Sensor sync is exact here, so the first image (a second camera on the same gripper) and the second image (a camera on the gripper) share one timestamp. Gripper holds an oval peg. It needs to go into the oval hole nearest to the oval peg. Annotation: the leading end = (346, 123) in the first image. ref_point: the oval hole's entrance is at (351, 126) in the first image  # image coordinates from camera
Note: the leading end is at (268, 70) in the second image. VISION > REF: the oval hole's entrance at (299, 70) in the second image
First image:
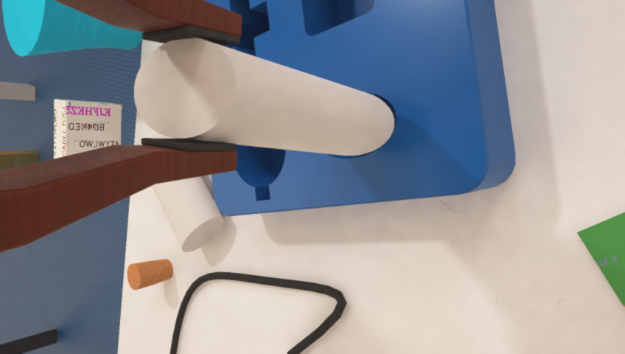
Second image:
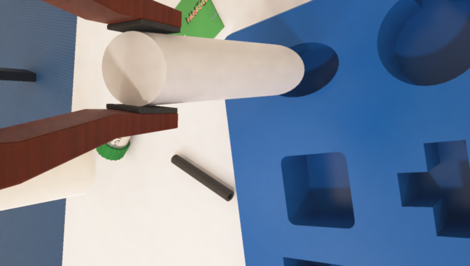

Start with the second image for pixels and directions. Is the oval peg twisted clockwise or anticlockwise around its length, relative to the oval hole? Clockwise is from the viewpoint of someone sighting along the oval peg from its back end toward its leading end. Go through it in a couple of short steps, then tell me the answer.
Across its leading end, its midline runs from (268, 95) to (269, 44)
Matched to the oval hole, that would run from (272, 94) to (264, 45)
So it's rolled about 14° clockwise
Answer: clockwise
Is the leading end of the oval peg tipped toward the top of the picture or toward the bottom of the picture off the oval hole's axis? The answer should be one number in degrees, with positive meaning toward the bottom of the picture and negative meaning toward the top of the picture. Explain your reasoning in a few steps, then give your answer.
Leading end at (268, 70)
50 mm back along its center line: (189, 69)
If it were straight, that would be at (193, 59)
The difference has a component of 11.3 px toward the bottom of the picture
At about 2.66 px/mm, that's 11.3 / 2.66 = 4.2 mm
Its back end leans asin(4.2 / 50) = 5° that way, so its leading end points toward the top of the picture
Answer: -5
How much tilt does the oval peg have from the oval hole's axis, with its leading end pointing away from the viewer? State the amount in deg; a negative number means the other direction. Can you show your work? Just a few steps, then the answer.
If it were straight, the oval peg would be seen about 35° from end-on
It's seen about 37° from end-on
Its back end leans 37 - 35 = 2° away from the viewer, so its leading end points toward the viewer
Answer: -2
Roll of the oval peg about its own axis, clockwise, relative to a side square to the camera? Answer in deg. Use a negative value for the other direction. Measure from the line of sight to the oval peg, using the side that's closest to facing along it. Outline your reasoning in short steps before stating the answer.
Across its leading end, its midline runs from (268, 95) to (269, 44)
Square to the camera, that would run from (268, 95) to (269, 44)
So it's rolled about 0°
Answer: 0
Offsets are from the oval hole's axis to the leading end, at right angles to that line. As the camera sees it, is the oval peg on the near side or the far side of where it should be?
the far side
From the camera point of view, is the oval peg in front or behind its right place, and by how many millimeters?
Behind, 8.0 mm
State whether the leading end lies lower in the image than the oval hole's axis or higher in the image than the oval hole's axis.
lower
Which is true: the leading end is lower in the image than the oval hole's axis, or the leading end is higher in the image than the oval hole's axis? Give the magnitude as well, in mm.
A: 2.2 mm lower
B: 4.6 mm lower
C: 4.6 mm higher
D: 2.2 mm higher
A
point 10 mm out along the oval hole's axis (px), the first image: (337, 125)
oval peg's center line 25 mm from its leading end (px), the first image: (305, 114)
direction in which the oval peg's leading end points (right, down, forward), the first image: [0.61, 0.02, 0.80]
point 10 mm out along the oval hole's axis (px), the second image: (288, 68)
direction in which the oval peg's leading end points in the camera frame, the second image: [0.68, -0.13, 0.72]
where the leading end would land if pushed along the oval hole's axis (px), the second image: (285, 72)
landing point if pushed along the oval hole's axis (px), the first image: (368, 124)
